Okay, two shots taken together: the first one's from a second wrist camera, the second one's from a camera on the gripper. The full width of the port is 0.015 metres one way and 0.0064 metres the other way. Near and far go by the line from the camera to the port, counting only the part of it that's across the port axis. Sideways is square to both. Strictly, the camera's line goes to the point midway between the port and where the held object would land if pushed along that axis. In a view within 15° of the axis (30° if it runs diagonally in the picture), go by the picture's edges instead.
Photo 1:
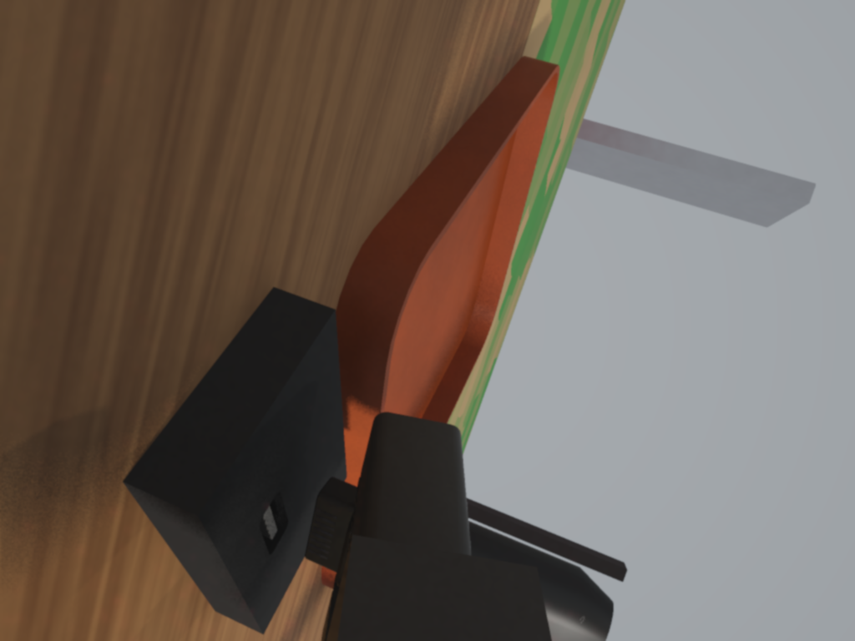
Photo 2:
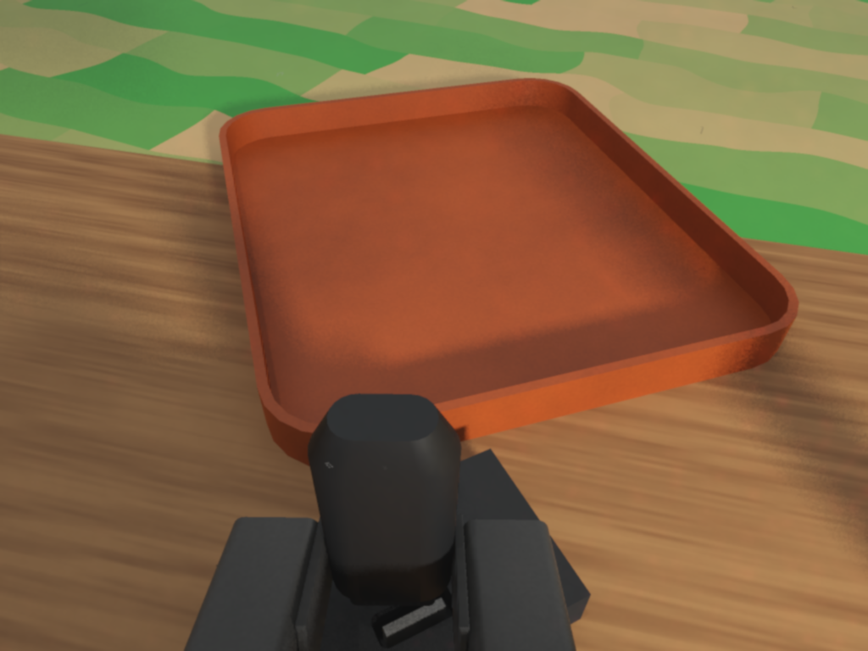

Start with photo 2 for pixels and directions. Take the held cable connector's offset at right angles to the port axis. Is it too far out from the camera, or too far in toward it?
Too far out from the camera, 1.8 mm.

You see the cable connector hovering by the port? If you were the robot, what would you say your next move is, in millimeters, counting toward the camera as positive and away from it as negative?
+1.8 mm

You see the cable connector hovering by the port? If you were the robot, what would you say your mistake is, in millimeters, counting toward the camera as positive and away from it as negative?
-1.8 mm

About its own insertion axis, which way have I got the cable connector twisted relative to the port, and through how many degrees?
Clockwise, through 27.1 degrees.

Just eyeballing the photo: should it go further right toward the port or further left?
It should go further right.

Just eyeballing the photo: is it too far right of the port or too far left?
It's too far left.
